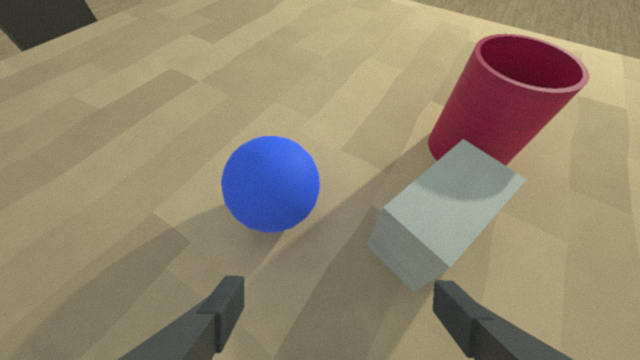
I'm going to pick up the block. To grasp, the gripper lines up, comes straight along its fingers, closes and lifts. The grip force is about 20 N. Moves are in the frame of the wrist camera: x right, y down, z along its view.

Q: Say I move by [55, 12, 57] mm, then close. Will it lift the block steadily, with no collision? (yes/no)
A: no
